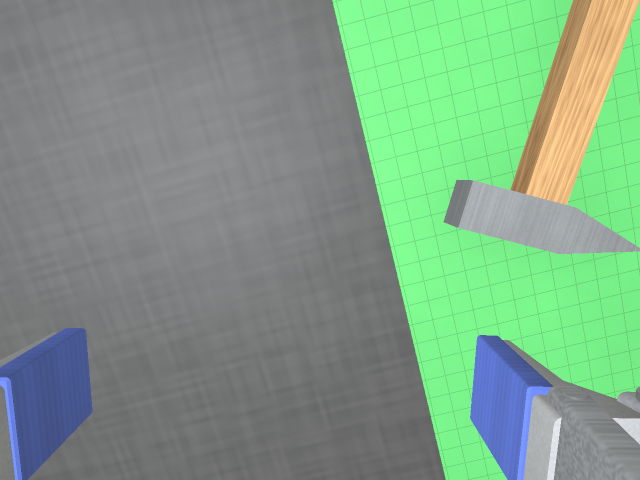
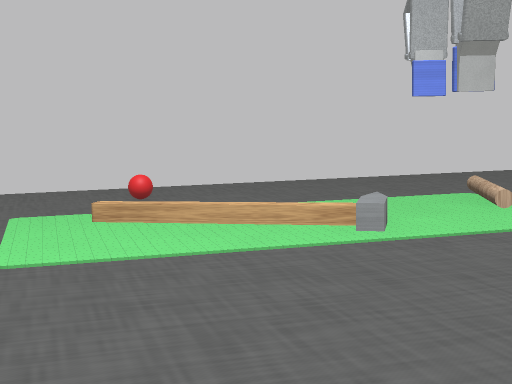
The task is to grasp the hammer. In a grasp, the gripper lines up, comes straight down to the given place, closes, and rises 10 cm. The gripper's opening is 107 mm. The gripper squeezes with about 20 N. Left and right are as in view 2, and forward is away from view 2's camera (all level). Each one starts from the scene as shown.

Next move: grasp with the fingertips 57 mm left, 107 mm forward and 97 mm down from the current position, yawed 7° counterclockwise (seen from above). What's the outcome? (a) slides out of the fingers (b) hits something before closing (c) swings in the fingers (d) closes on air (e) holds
e

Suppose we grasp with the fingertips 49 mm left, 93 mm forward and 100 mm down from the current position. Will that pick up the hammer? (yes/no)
yes

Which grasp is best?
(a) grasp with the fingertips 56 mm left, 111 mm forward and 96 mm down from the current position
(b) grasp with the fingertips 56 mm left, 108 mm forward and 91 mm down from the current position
(a)

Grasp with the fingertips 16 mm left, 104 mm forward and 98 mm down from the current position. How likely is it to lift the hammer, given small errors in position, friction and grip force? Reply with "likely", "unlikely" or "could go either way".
unlikely

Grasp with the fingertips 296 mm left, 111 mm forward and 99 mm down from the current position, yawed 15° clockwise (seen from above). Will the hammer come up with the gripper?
No

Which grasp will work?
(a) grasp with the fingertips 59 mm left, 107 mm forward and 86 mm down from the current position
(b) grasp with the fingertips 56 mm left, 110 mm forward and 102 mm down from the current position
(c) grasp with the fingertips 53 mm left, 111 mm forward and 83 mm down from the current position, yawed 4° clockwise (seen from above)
(b)

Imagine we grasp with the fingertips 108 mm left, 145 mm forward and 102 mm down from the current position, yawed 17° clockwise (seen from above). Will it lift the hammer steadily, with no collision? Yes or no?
Yes

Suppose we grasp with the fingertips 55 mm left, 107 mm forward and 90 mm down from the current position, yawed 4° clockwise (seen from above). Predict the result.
It slips out as the fingers close.
